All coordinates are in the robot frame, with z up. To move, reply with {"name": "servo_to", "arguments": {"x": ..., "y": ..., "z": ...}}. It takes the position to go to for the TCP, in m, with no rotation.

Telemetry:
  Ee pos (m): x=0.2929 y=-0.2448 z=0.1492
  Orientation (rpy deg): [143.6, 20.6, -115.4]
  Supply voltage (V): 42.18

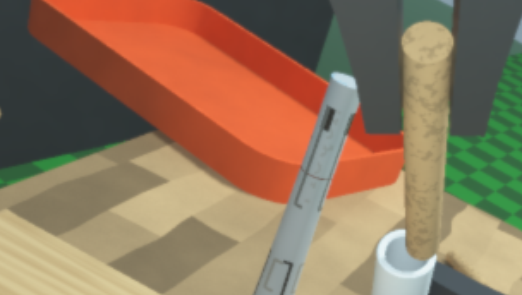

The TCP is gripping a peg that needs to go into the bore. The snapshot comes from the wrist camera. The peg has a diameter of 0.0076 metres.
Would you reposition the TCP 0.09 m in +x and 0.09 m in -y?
{"name": "servo_to", "arguments": {"x": 0.3829, "y": -0.3348, "z": 0.1492}}
